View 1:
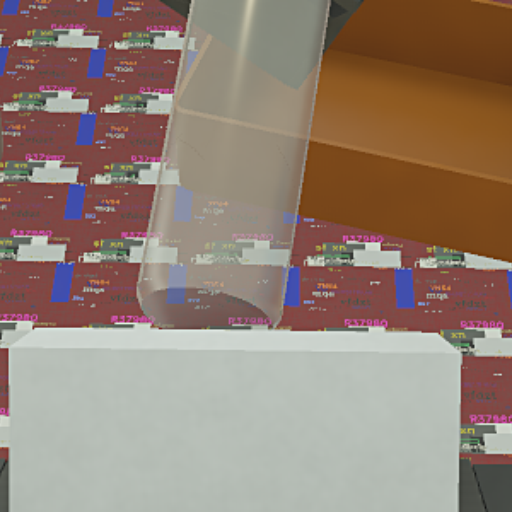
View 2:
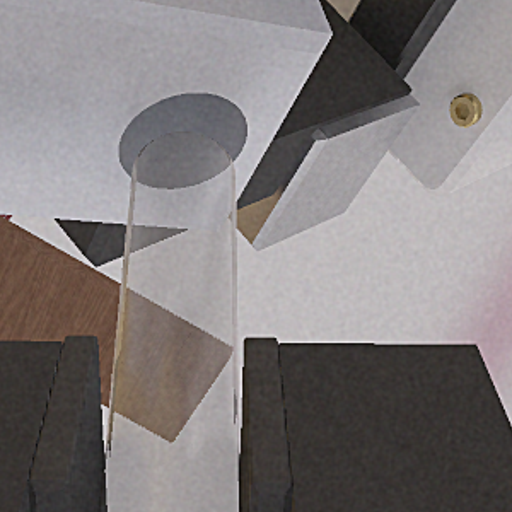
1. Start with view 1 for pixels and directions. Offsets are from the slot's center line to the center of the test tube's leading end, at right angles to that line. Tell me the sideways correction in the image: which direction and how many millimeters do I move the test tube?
Right, 2.3 mm
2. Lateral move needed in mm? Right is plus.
2.3 mm
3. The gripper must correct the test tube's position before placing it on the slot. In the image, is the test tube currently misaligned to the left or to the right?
To the left
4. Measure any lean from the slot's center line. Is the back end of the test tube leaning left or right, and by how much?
Right, 9°
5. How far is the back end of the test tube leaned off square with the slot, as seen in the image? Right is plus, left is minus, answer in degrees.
9°
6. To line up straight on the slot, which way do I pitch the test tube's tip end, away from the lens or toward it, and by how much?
Away from the lens, 17°
